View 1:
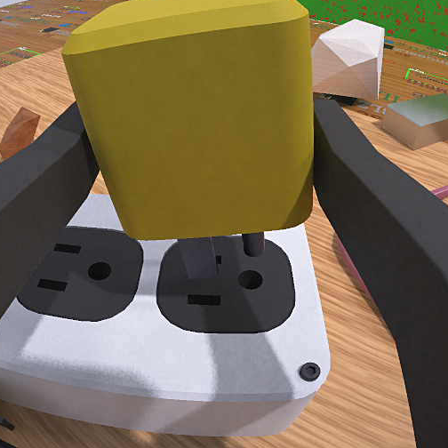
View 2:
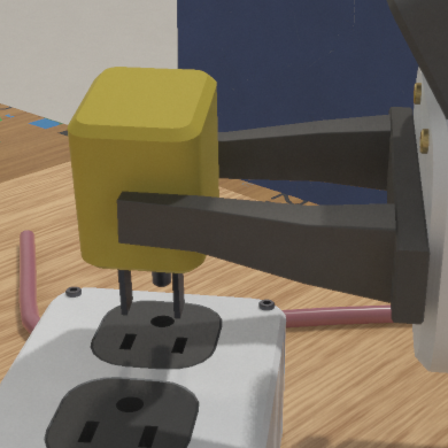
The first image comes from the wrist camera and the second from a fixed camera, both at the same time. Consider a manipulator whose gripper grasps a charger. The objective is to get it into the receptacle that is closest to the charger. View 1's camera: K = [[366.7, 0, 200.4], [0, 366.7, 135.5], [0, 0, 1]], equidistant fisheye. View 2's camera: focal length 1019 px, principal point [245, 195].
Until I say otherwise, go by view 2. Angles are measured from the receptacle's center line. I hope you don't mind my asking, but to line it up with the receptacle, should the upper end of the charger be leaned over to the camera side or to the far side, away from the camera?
Far side
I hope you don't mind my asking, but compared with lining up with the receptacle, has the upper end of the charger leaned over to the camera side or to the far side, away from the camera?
Camera side
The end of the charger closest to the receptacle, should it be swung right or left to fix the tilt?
It should be swung left.
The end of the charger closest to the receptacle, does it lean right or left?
It leans right.
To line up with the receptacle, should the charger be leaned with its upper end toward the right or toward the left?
Its upper end should be leaned toward the right.
